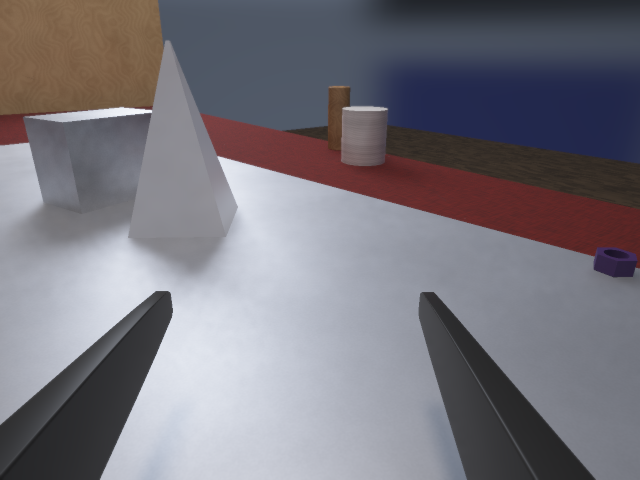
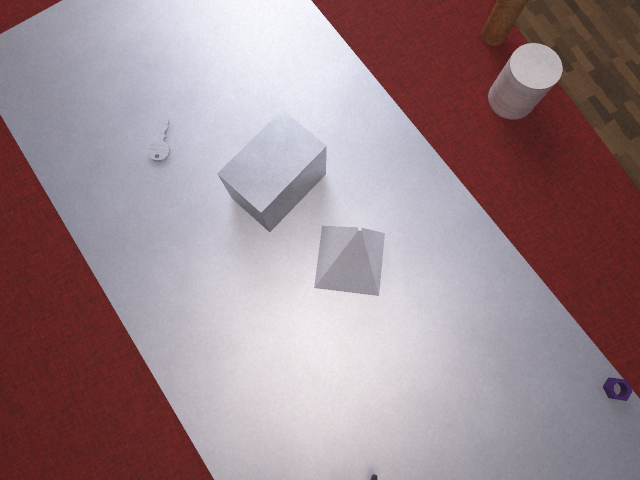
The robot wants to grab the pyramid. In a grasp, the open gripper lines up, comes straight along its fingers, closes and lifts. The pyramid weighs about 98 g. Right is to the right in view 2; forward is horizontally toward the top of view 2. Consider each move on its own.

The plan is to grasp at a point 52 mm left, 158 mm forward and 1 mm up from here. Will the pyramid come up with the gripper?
Yes

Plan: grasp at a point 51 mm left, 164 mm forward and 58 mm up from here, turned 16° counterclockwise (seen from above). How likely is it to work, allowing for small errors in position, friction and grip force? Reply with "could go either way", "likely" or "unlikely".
could go either way

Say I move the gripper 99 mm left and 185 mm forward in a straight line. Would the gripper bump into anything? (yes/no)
yes

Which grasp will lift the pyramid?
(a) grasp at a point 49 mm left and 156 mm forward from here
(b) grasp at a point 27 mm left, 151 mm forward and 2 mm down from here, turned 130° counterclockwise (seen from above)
(a)

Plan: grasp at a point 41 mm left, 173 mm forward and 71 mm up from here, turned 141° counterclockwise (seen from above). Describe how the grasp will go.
The fingers miss it, and close on air.

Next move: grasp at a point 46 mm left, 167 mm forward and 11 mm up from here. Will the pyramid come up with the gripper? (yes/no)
yes

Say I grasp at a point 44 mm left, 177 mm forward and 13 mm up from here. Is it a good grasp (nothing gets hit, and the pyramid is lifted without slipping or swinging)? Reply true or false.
true

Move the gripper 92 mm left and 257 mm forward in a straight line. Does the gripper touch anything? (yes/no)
yes
